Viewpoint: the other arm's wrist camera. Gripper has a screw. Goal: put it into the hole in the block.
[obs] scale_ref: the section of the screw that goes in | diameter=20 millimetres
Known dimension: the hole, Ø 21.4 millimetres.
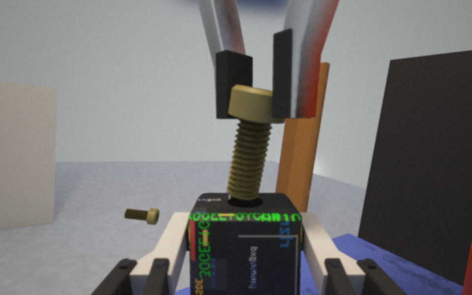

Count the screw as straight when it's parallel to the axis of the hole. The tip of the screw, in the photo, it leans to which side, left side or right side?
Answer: left
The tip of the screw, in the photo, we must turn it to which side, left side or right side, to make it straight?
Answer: right
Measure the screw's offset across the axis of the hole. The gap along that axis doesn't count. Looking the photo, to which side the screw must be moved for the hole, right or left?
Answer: Right
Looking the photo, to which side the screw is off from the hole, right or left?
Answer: Left
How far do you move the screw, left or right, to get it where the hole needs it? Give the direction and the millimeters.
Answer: 1.9 mm right
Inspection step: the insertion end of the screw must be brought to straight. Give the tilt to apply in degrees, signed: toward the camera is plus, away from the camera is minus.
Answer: 10°
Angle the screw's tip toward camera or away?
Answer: toward
